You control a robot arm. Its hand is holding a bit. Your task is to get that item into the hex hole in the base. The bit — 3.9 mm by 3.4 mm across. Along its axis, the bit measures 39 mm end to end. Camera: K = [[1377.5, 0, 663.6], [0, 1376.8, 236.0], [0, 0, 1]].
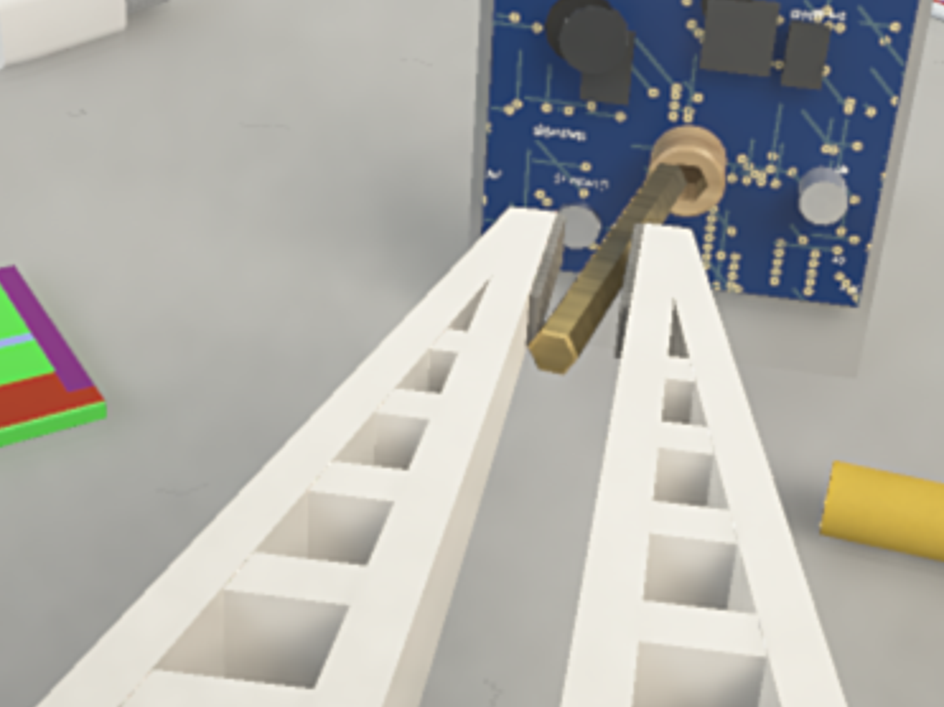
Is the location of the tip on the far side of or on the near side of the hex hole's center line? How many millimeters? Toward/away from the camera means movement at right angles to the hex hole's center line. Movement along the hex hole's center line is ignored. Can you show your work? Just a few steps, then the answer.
Tip at (668, 179), hex hole at (686, 183)
Gap along the axis ≈ 7.4 mm
Pushed straight in, it lands at (672, 149)
Its miss has a component of 31.5 px to the near side
Scale that way ≈ 8.84 px/mm
Offset = 31.5 / 8.84 = 3.6 mm
Answer: 3.6 mm to the near side
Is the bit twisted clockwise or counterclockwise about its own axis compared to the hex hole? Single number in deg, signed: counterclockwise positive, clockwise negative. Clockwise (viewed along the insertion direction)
0
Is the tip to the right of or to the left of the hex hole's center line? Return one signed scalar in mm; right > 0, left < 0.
-1.8
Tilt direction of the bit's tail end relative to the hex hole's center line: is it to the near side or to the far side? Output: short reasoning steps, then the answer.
Tip at (668, 179)
30 mm back along its center line: (584, 305)
If it were straight, that would be at (646, 337)
The difference has a component of 21.3 px to the near side
At about 10.98 px/mm, that's 21.3 / 10.98 = 1.9 mm
Its tail end leans asin(1.9 / 30) = 4° that way, so its tip points to the far side
Answer: near side
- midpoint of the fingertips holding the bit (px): (598, 242)
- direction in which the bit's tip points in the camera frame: [0.22, -0.37, 0.90]
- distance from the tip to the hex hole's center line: 4.0 mm
